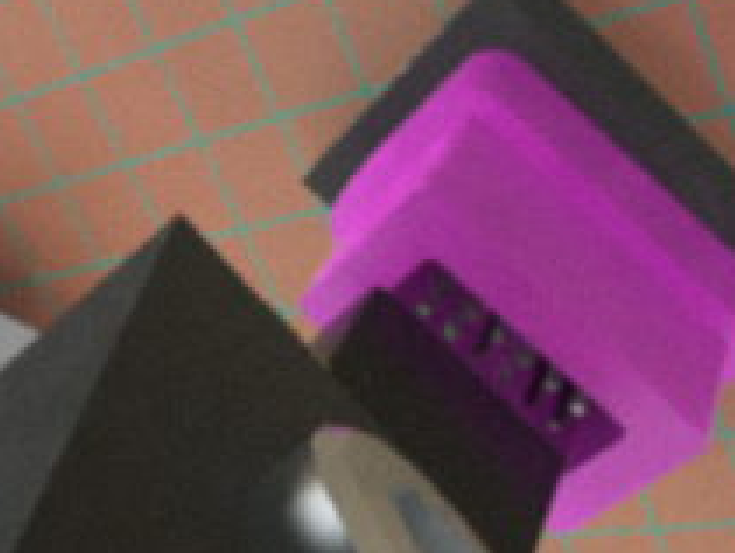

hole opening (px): (494, 372)
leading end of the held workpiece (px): (442, 395)
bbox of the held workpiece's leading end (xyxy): [315, 279, 573, 502]
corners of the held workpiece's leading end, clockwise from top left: (315, 332), (380, 279), (573, 459), (498, 502)
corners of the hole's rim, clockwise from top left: (362, 314), (430, 253), (632, 433), (554, 483)
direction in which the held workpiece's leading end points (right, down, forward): [0.37, -0.52, 0.77]
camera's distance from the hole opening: 9.1 cm
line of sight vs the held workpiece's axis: 43.2 degrees
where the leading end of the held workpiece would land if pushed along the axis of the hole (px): (453, 371)
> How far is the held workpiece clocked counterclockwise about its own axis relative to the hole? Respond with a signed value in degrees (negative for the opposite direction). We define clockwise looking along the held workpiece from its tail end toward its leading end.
-2.3
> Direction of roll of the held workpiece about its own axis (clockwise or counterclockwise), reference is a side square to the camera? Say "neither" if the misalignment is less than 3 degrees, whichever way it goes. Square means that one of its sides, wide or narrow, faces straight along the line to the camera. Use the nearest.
clockwise
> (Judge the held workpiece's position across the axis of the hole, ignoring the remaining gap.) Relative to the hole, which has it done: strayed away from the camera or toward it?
away
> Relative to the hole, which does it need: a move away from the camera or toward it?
toward
